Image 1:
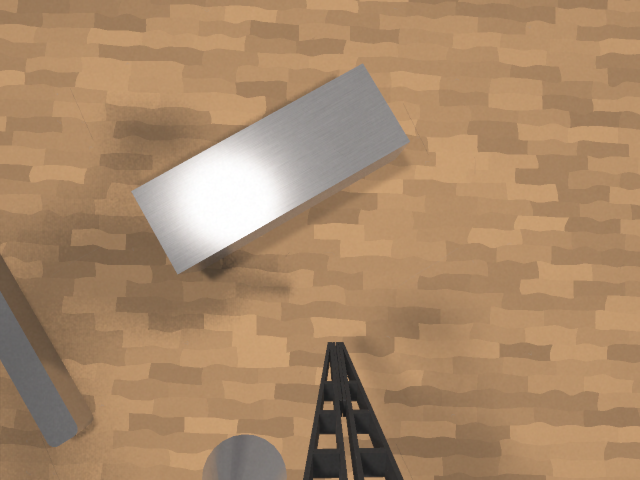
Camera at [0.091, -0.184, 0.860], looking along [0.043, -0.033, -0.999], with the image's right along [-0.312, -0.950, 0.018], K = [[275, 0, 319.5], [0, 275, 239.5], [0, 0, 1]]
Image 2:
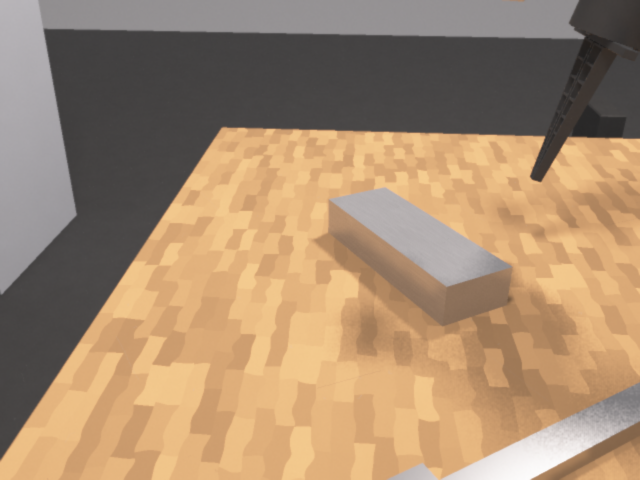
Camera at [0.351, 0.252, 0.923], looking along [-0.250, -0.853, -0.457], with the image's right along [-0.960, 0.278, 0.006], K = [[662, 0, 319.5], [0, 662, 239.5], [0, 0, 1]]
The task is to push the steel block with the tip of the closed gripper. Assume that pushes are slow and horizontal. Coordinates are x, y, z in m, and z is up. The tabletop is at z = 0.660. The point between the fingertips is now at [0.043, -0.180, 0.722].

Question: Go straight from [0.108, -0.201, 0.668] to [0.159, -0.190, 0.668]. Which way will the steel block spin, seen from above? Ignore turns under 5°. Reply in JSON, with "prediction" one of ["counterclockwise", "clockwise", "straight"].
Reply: {"prediction": "counterclockwise"}
